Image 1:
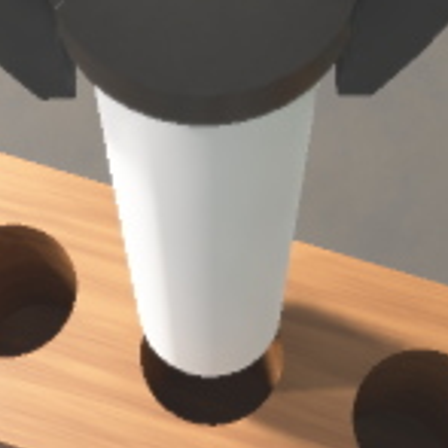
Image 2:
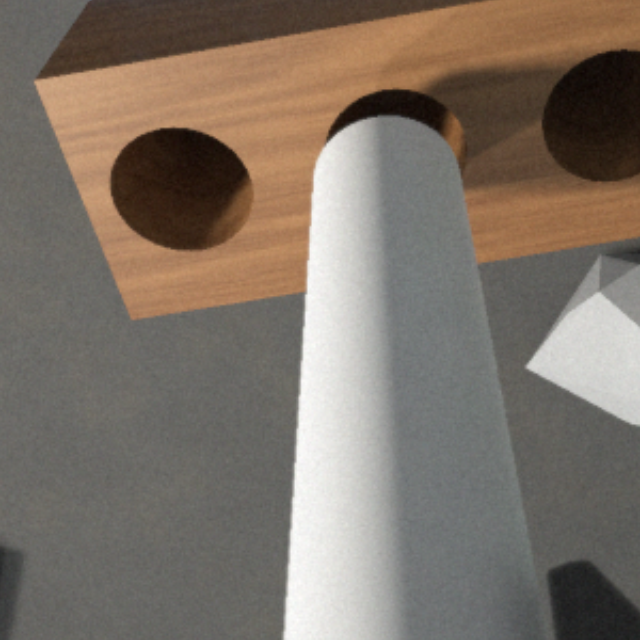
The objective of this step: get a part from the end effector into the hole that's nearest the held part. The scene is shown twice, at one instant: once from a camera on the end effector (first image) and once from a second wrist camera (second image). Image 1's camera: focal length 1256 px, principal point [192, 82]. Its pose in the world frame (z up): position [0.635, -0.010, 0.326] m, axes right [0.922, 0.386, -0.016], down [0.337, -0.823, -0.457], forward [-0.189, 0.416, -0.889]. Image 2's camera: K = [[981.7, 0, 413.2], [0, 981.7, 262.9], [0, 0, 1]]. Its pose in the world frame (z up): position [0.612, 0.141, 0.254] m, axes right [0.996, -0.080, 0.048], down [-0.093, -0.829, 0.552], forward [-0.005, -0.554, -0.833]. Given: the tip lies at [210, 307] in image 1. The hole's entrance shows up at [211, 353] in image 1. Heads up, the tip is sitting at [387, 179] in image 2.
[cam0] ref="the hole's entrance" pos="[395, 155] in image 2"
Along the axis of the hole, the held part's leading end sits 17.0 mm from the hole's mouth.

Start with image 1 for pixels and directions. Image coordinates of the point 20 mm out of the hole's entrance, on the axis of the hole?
[211, 325]
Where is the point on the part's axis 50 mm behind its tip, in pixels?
[208, 214]
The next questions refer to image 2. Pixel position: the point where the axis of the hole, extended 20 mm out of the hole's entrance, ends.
[399, 206]
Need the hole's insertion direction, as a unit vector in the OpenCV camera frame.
[-0.05, -0.55, 0.83]
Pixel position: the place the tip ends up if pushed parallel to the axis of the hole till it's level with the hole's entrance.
[384, 138]
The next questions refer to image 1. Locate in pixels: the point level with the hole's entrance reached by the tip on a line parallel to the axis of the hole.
[210, 332]
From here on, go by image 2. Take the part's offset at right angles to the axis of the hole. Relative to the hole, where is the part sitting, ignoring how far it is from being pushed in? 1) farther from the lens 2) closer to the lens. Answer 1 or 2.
2
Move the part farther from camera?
Yes
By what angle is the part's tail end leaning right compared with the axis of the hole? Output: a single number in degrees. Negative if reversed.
0
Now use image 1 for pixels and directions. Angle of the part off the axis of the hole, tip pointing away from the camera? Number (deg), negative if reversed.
+1
